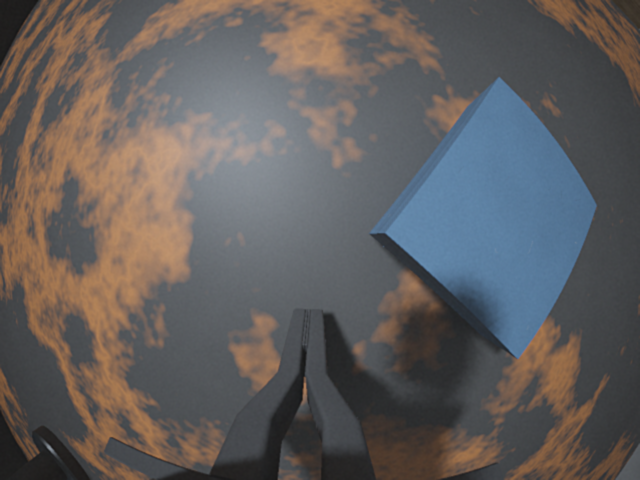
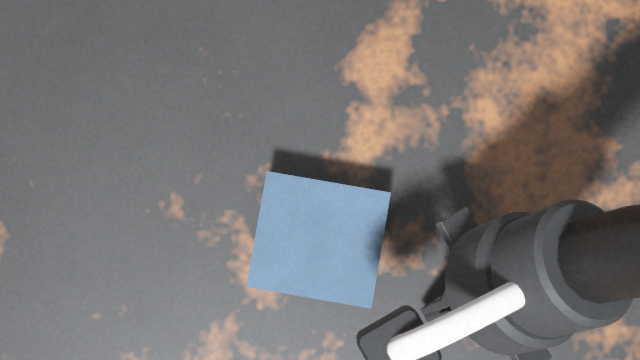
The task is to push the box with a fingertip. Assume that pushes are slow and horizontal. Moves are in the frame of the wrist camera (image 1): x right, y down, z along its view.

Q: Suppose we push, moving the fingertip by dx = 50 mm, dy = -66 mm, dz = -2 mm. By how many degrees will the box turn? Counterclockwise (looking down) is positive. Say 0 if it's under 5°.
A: -39

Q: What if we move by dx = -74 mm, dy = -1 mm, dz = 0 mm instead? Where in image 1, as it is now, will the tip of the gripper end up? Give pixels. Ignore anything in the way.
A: [145, 312]

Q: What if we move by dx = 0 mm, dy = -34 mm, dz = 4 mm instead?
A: [308, 237]

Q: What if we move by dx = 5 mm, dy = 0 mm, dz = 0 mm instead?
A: [321, 328]
